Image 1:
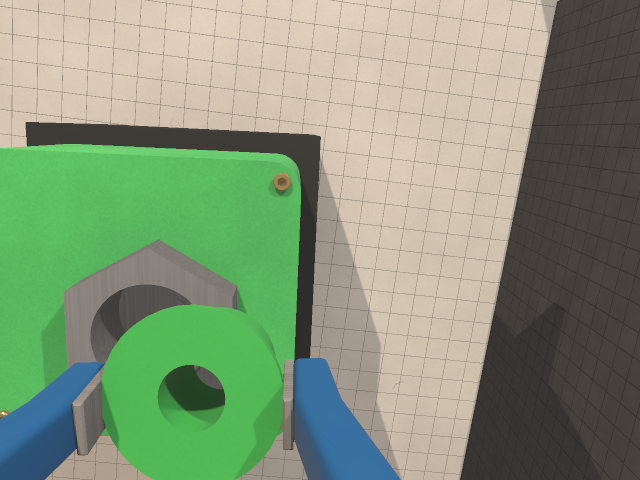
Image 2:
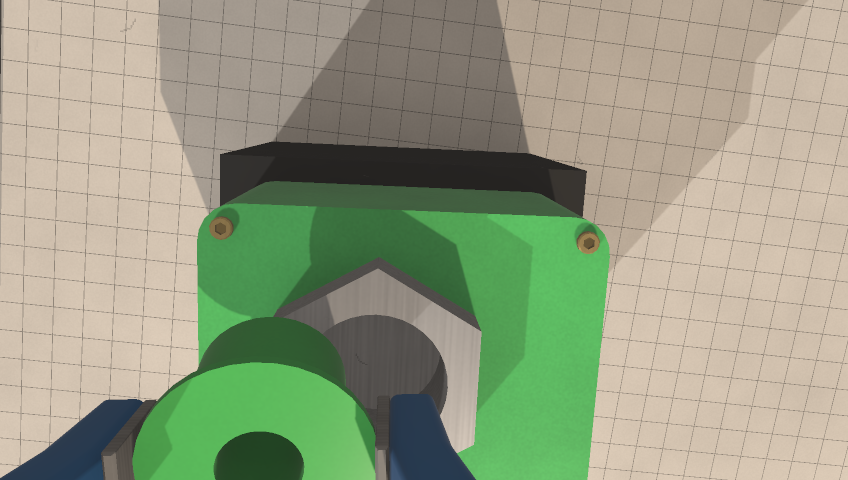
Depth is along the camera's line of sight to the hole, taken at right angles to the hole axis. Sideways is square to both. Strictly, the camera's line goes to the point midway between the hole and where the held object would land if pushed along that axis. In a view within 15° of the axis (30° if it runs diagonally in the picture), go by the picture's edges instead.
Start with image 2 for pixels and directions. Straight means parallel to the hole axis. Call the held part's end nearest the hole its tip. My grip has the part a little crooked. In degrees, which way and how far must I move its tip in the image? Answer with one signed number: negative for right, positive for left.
-7°
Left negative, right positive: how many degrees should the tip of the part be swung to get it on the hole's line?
7°
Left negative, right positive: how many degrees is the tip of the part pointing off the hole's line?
-7°
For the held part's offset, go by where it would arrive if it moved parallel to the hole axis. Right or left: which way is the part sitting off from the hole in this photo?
left
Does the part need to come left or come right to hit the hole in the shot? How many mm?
Right, 20.5 mm
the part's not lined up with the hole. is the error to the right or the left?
to the left
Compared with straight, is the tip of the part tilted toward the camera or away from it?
The tip is tilted 7° toward the camera.
